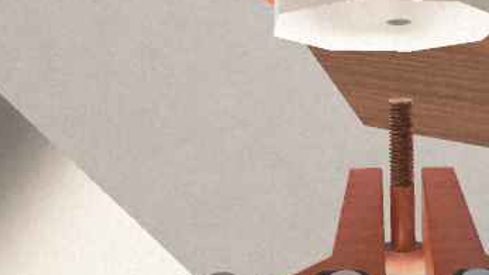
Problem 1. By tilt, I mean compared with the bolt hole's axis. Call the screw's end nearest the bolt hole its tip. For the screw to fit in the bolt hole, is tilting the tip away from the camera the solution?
Yes
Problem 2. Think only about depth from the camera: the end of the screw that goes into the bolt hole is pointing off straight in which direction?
Toward the camera
